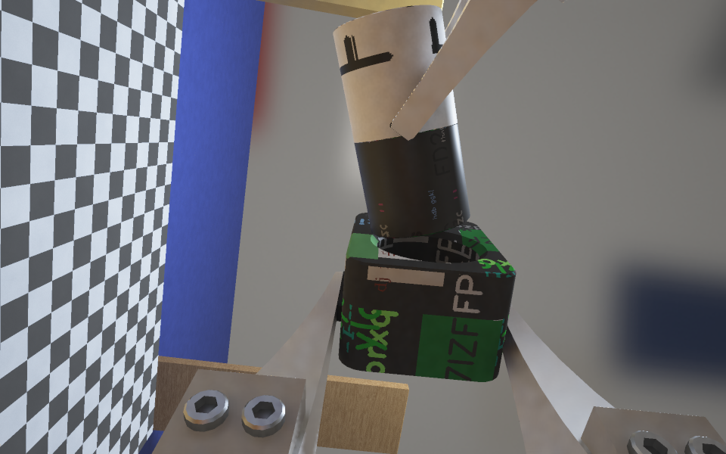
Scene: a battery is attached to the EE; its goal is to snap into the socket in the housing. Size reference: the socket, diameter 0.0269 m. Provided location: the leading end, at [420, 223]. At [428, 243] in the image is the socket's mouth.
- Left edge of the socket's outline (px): [377, 237]
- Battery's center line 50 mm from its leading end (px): [386, 21]
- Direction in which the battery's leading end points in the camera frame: [0.19, 0.96, 0.23]
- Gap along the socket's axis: 5.0 mm
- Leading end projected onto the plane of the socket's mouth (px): [418, 241]
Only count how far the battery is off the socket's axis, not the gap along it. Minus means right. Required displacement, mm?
-2.7 mm
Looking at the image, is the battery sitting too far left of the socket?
Yes
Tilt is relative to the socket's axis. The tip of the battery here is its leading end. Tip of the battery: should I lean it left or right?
Left.
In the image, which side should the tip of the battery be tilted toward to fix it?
Left
